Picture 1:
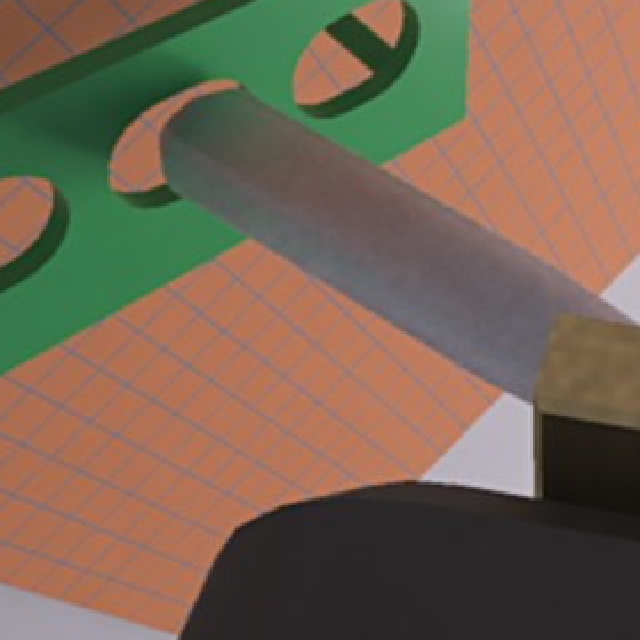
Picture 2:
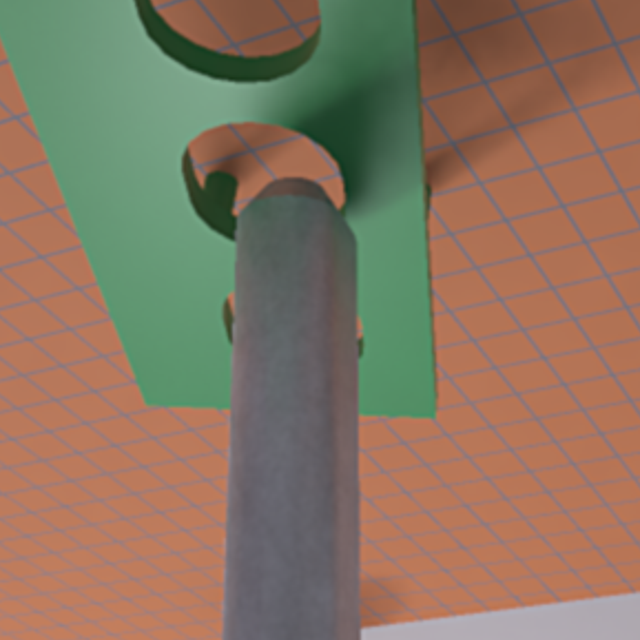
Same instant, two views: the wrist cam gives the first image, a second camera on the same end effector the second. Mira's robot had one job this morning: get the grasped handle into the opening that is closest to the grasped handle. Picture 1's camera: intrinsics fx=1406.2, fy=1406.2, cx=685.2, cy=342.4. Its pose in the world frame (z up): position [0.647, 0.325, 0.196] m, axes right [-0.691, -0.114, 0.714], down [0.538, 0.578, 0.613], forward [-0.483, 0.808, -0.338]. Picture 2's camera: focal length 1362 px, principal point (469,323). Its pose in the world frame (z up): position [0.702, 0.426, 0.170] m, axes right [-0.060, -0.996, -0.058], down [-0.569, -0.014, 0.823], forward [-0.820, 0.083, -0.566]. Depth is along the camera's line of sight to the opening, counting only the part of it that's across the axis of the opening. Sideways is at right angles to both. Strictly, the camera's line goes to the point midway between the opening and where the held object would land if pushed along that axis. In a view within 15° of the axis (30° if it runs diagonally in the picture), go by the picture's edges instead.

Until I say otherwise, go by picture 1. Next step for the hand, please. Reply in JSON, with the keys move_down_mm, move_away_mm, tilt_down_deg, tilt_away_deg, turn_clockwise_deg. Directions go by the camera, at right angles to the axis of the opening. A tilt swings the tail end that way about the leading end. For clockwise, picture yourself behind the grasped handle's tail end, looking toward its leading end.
{"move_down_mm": 1.7, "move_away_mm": 3.3, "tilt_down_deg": 10, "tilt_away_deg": 1, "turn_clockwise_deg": 13}

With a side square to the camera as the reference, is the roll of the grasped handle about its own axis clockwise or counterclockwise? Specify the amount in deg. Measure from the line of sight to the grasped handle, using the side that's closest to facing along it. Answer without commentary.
clockwise, 21 degrees
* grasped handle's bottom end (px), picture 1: (187,127)
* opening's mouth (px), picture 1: (186,145)
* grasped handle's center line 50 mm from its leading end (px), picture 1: (507,316)
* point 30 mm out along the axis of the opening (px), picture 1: (338,290)
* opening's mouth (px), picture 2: (264,190)
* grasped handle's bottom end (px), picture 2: (298,199)
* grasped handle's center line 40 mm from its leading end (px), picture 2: (293,570)
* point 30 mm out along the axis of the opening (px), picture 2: (218,436)
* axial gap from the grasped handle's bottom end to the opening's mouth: 1.0 mm
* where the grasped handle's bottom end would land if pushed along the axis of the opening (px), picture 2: (299,192)
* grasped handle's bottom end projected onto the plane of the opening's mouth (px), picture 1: (183,123)

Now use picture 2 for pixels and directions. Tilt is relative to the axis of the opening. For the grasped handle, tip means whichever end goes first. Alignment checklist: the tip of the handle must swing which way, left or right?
right

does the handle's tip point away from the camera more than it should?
no

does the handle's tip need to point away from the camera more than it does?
yes

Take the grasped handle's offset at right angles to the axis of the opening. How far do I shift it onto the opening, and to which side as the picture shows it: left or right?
3.6 mm to the left
